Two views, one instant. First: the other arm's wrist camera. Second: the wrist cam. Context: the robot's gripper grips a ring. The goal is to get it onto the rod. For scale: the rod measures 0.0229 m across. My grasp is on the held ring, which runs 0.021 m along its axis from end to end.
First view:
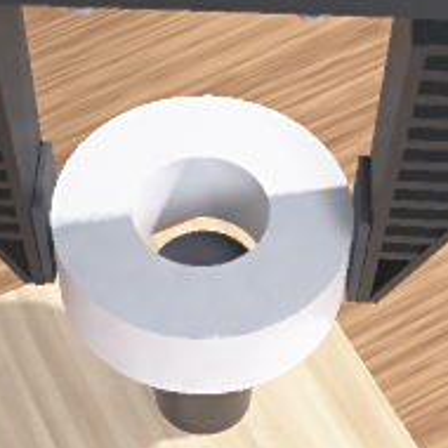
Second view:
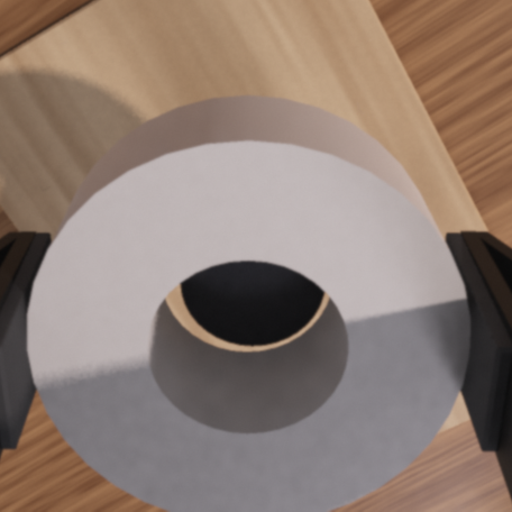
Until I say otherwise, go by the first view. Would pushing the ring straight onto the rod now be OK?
Yes. It's lined up and straight, so push it straight on.
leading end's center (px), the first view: x=200, y=269
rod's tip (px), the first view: x=204, y=275
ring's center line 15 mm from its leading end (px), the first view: x=200, y=226
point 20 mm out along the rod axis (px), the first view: x=204, y=218
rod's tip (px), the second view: x=252, y=283
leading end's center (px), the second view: x=247, y=277
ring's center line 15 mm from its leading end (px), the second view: x=247, y=328
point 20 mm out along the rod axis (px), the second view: x=253, y=354
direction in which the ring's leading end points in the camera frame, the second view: [0.01, -0.36, 0.93]
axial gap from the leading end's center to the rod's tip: 0.3 mm
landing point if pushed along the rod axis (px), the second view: x=247, y=276
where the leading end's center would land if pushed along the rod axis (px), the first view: x=200, y=270

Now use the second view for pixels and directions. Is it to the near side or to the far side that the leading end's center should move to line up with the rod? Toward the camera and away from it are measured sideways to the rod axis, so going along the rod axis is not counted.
far side

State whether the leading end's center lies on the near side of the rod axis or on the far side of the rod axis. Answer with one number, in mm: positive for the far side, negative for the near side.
-1.2
